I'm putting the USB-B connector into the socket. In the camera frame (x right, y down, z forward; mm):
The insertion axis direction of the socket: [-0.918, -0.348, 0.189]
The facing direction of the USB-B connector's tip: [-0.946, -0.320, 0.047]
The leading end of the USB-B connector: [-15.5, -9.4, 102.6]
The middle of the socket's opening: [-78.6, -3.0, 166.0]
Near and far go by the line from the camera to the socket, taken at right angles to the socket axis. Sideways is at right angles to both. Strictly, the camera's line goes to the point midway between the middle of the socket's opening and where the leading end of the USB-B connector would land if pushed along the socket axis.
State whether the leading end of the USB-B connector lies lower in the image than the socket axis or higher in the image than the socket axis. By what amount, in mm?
higher, 24 mm

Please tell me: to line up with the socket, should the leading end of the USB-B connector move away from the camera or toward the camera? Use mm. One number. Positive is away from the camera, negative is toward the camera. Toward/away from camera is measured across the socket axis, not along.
54

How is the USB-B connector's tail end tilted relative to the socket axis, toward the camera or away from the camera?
away

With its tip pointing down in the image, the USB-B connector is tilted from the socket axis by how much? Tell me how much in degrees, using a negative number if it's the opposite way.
2.8
